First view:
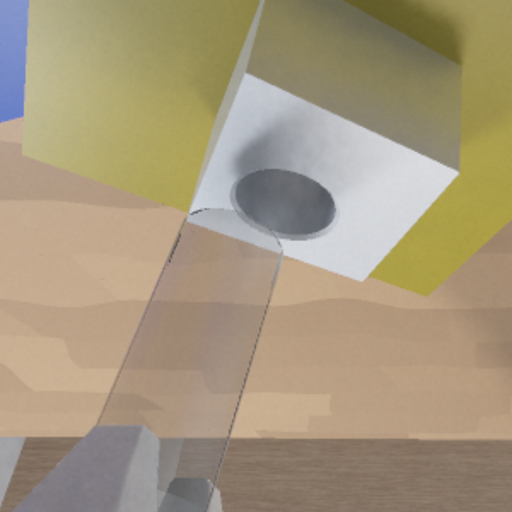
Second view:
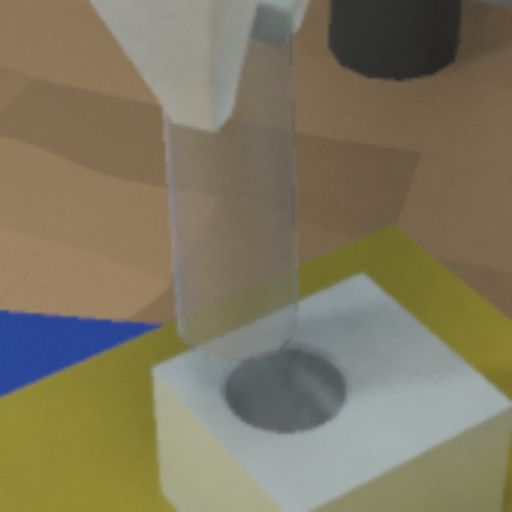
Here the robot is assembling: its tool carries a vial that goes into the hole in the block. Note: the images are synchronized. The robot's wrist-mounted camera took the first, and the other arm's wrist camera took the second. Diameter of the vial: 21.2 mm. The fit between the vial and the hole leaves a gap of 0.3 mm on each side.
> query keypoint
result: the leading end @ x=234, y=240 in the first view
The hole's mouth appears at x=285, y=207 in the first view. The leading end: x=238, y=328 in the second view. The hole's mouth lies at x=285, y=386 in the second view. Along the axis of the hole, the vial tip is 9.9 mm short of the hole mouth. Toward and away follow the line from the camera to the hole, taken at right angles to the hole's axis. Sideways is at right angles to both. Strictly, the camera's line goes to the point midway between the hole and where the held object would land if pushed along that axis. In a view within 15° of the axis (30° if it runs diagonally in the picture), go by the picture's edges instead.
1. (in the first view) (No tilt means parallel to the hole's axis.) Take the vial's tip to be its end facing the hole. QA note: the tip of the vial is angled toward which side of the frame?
Right
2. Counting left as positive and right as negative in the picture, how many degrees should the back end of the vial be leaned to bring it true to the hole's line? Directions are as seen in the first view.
-5°
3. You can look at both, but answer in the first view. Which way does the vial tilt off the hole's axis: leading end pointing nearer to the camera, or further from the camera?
further
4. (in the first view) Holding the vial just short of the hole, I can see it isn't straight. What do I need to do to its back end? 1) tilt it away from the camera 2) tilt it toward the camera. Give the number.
1
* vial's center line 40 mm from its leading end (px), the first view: x=174, y=407
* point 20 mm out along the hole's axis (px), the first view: x=271, y=282
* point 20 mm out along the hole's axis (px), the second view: x=286, y=300
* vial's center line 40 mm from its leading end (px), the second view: x=229, y=128
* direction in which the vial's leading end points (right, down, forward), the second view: [0.04, 0.83, 0.55]
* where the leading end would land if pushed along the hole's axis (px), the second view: x=239, y=369
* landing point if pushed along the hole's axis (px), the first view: x=242, y=204
